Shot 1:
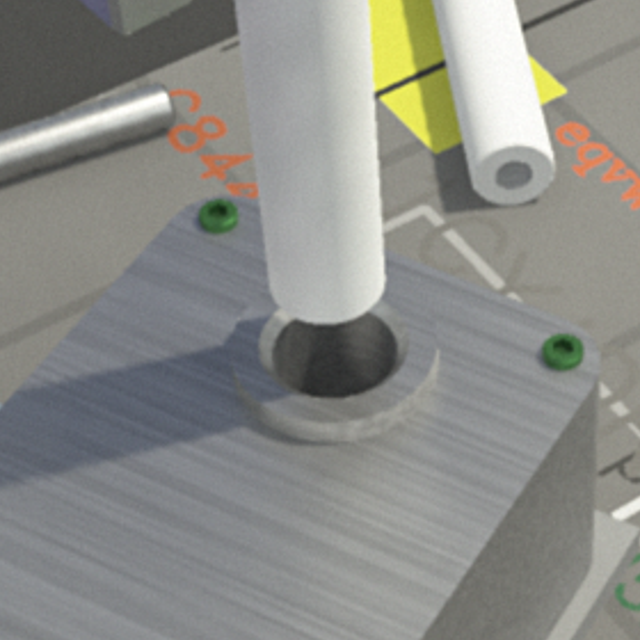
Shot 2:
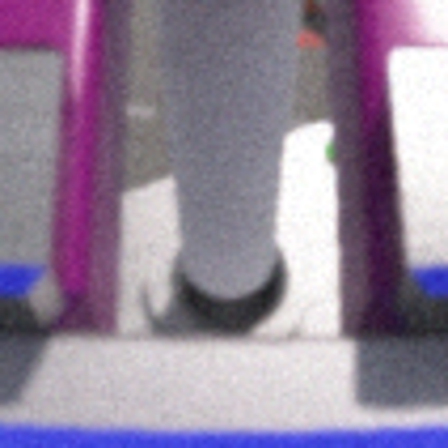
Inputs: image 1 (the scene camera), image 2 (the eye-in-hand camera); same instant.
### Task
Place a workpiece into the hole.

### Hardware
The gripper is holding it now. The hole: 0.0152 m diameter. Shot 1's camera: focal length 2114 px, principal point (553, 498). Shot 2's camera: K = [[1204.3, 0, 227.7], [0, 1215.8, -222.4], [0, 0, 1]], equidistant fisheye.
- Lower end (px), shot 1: (327, 281)
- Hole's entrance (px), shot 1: (334, 343)
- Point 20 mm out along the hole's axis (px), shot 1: (321, 223)
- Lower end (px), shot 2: (228, 253)
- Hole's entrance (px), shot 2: (229, 276)
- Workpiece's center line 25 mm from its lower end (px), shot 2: (228, 189)
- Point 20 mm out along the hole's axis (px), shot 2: (226, 231)
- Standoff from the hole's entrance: 10.7 mm
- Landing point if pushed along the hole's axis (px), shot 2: (229, 276)
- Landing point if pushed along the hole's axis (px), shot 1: (334, 343)

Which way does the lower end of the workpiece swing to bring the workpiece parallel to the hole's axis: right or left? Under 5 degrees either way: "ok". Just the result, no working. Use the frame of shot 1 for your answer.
ok

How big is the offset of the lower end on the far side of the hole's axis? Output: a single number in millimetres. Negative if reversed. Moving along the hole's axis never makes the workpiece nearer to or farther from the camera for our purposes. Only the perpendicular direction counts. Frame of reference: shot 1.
0.0
